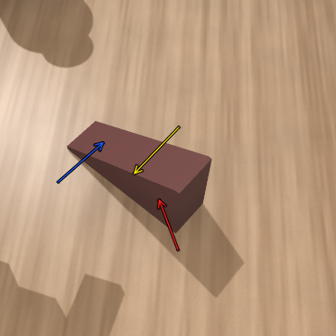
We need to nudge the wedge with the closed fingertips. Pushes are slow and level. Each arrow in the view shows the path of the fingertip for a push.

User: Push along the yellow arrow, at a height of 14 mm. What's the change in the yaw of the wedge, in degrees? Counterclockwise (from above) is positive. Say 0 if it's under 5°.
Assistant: 21
